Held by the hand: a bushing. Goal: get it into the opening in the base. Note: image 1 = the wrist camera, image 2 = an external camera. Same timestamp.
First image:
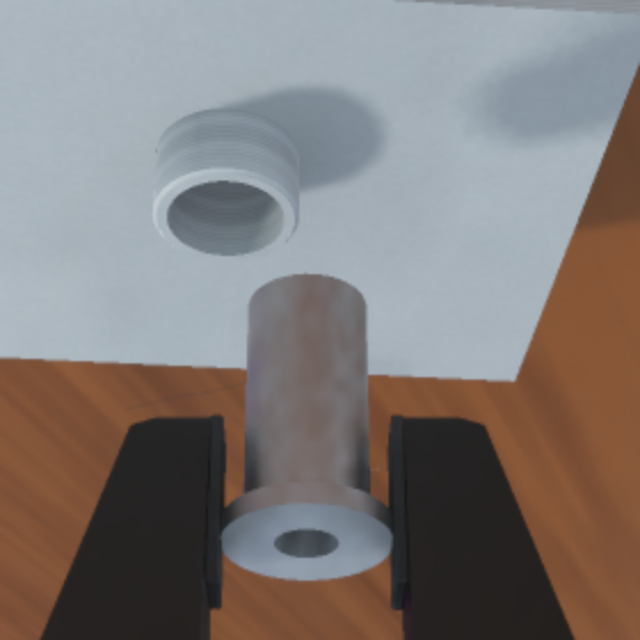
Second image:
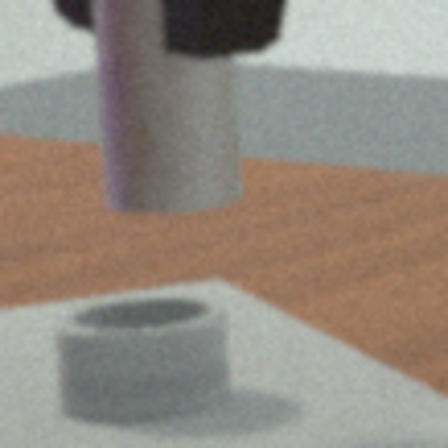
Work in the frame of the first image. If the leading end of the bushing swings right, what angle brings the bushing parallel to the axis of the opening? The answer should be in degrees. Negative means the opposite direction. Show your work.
Leading end at [307, 309]
20 mm back along its center line: [306, 499]
If it were straight, that would be at [306, 499]
The difference has a component of 0.0 px right
At about 11.49 px/mm, that's 0.0 / 11.49 = 0.0 mm
Its rear end leans asin(0.0 / 20) = 0° that way
Final answer: 0
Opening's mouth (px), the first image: [225, 219]
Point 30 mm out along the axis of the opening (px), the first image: [216, 494]
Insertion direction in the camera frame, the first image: [0.02, -0.89, 0.45]
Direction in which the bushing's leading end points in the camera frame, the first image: [0.02, -0.89, 0.45]
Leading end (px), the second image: [173, 200]
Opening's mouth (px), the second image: [140, 314]
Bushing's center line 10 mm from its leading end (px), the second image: [166, 78]
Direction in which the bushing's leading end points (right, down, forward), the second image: [0.03, 0.99, 0.13]
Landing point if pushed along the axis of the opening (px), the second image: [181, 329]
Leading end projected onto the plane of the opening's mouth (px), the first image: [307, 217]
